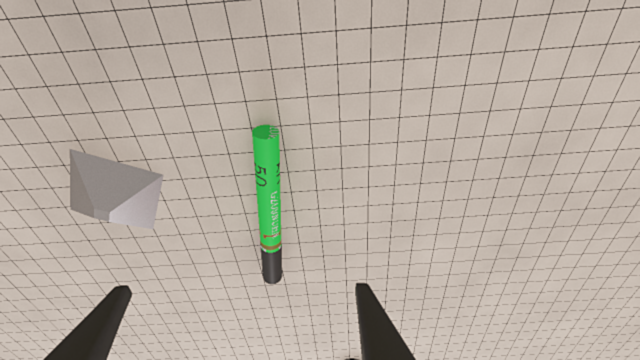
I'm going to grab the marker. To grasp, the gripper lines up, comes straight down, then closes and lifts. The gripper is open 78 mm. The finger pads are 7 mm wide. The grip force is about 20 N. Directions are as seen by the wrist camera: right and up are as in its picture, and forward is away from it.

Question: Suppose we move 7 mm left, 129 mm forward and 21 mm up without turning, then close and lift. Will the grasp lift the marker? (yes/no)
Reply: yes

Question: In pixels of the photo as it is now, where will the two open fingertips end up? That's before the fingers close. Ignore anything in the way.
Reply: (214, 204) and (327, 203)
